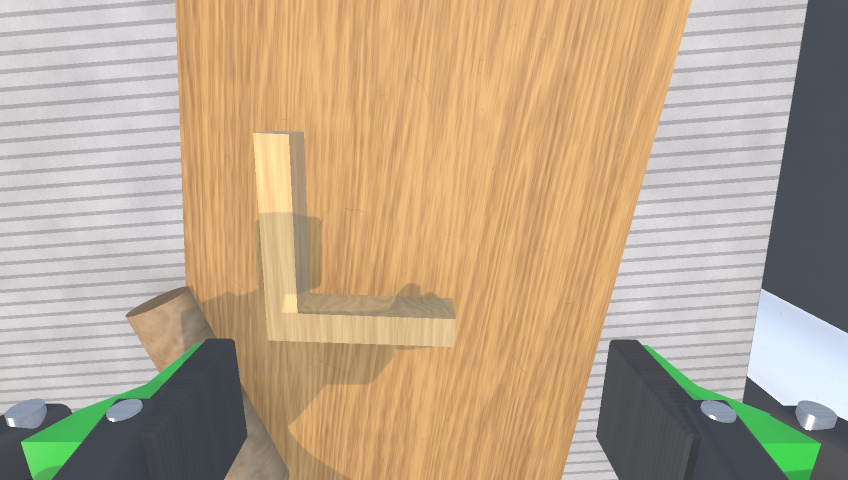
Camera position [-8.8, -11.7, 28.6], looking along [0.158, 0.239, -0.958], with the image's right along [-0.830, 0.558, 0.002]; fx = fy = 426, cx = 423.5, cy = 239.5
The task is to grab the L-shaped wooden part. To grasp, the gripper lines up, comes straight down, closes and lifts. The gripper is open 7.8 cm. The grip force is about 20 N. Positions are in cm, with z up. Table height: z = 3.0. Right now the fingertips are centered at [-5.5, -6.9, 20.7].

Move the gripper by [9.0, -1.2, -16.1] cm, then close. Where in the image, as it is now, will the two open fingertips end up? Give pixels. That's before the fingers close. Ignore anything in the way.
[223, 280] and [352, 281]

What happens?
It's held firmly, and lifts cleanly.
